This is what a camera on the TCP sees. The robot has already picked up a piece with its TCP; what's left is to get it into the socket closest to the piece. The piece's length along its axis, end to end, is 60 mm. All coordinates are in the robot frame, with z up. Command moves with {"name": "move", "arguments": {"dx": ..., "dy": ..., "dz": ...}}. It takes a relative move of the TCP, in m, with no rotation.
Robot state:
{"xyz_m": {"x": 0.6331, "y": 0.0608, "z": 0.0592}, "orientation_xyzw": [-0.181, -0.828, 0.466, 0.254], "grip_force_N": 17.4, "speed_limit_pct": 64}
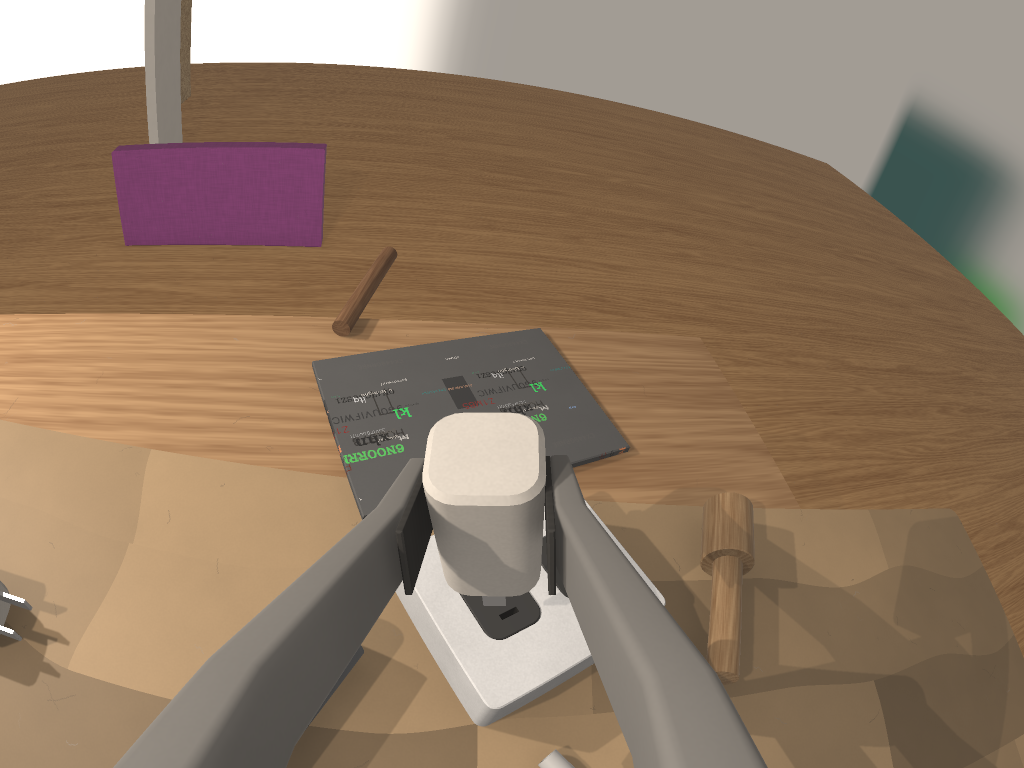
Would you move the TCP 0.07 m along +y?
{"name": "move", "arguments": {"dx": 0.0000, "dy": 0.0700, "dz": 0.0000}}

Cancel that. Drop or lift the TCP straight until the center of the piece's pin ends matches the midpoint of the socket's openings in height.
{"name": "move", "arguments": {"dx": 0.0000, "dy": 0.0000, "dz": -0.0242}}
